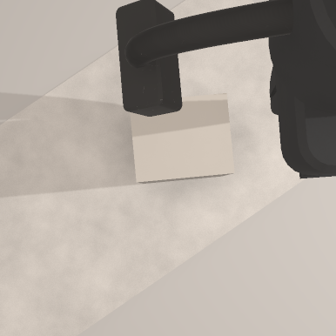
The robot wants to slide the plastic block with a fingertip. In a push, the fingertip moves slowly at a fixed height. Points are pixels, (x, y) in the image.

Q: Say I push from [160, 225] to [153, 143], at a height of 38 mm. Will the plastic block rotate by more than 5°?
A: Yes
